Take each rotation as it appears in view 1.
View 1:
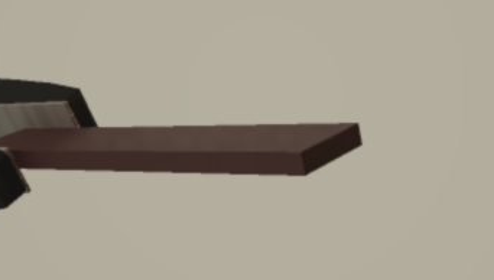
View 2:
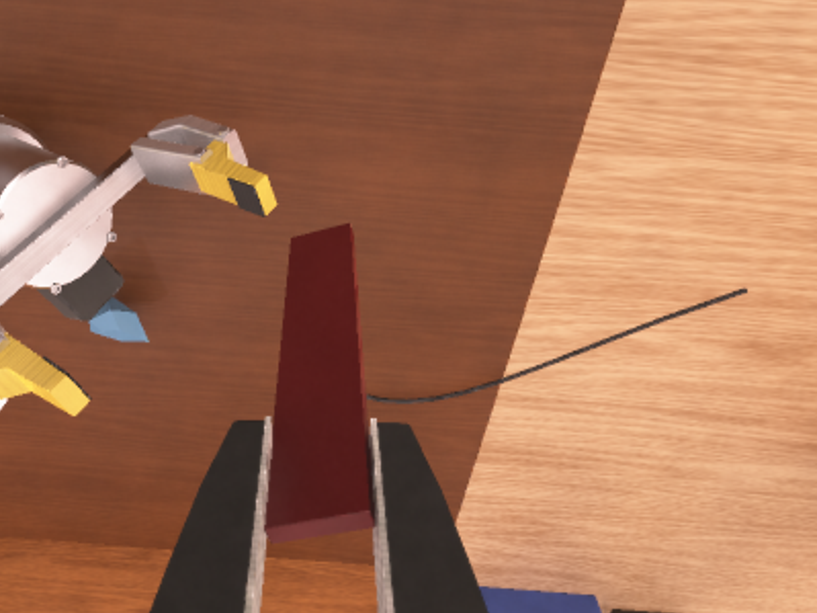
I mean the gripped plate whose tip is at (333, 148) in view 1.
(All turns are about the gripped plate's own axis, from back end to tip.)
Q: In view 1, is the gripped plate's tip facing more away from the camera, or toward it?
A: toward
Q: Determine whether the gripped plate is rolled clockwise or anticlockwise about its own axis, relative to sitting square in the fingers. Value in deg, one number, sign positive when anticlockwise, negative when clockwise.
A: -16.4
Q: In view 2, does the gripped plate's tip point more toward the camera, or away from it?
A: away
